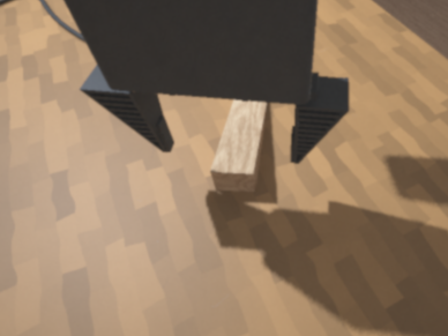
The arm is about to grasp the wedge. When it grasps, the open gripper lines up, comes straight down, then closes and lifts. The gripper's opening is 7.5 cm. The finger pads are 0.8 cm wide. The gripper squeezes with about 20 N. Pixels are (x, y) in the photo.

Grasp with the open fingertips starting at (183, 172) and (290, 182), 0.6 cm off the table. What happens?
It's held firmly, and lifts cleanly.
